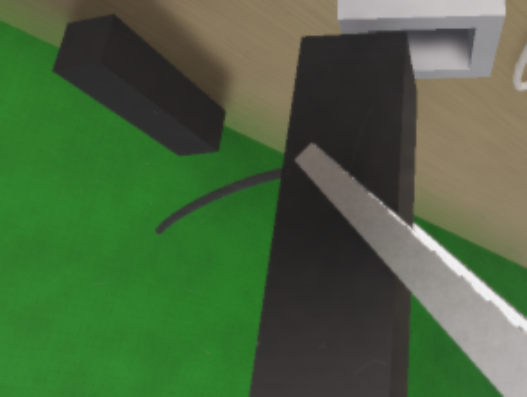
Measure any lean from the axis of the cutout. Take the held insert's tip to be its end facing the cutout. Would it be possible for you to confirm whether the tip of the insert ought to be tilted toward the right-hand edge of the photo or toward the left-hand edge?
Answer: It ought to be tilted toward the left-hand edge.
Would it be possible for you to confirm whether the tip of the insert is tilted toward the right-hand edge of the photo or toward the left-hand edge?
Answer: It is tilted toward the right-hand edge.
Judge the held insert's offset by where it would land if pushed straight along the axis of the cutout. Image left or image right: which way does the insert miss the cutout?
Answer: Image left
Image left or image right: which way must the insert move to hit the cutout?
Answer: Image right
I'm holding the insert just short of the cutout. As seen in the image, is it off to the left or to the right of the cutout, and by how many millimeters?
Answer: To the left, 13.2 mm
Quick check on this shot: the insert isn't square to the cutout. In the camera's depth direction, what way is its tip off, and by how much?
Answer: Away from the camera, 15°
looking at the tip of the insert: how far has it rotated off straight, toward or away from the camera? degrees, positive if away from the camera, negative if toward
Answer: +15°
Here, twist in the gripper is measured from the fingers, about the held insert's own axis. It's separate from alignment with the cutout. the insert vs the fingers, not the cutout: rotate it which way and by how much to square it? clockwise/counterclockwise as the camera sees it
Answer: clockwise, 6°
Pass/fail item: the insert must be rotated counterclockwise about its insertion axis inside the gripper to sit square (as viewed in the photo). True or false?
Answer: False
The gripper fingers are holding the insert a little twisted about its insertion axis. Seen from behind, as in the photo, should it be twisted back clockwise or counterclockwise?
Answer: Clockwise
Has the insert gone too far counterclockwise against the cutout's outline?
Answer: Yes
